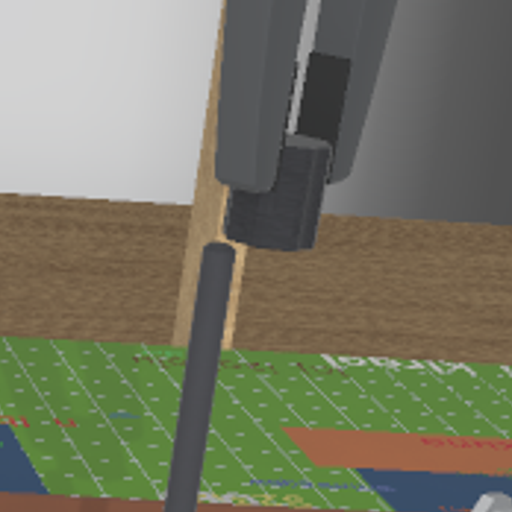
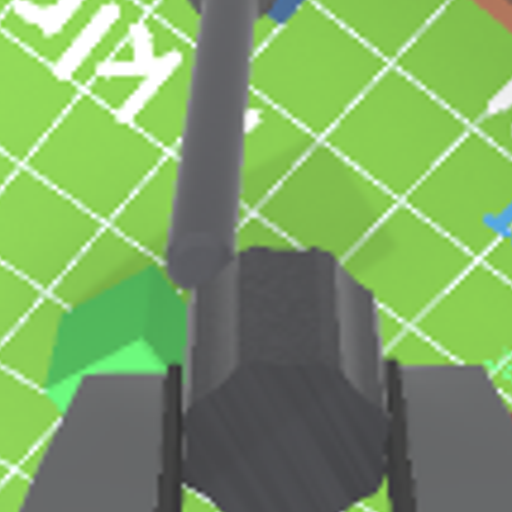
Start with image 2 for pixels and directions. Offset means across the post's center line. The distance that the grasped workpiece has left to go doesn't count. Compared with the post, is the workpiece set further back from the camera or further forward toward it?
Further back
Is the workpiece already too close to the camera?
No
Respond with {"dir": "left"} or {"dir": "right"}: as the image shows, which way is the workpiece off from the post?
{"dir": "right"}
